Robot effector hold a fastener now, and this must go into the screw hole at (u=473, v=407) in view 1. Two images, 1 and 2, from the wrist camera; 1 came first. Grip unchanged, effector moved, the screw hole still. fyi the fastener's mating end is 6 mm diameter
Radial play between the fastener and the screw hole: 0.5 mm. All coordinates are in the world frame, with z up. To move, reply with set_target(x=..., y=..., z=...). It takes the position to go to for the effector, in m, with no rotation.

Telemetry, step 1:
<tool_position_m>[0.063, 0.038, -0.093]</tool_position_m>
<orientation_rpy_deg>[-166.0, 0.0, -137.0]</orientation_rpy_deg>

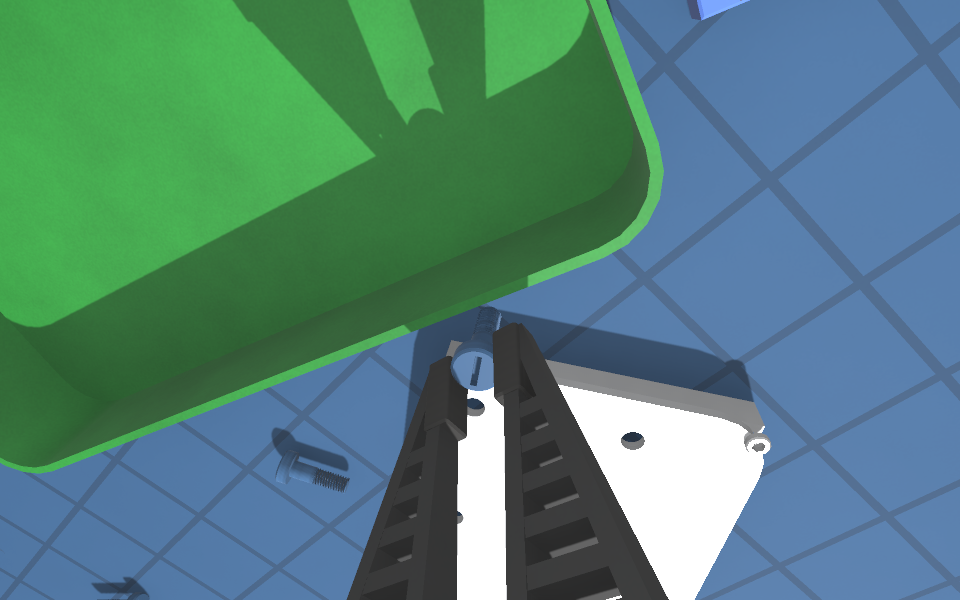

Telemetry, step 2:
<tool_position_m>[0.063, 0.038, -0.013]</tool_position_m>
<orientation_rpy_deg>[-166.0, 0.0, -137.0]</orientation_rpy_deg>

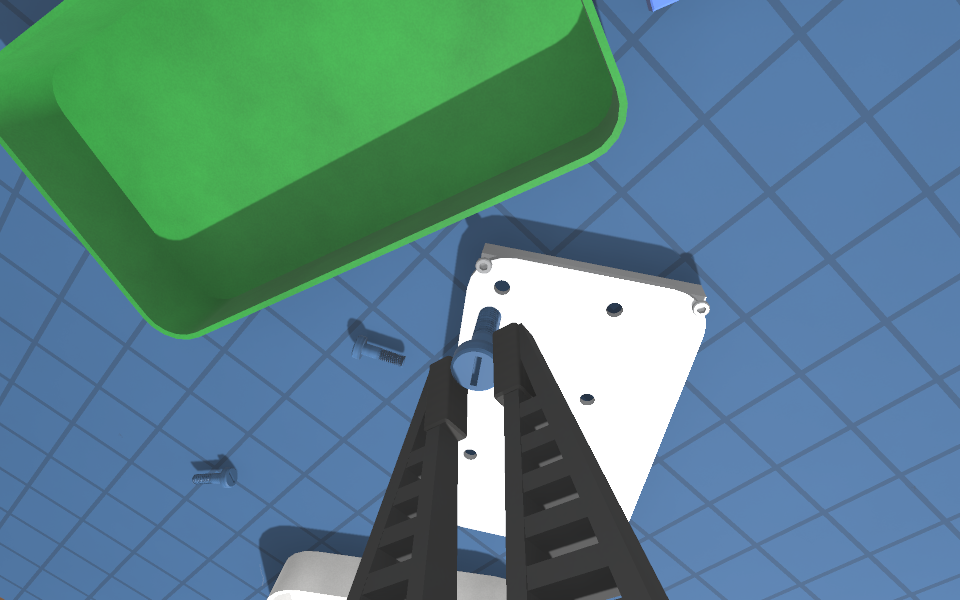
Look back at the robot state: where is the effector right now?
[0.063, 0.038, -0.013]

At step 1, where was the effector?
[0.063, 0.038, -0.093]

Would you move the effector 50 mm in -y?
set_target(x=0.063, y=-0.012, z=-0.013)
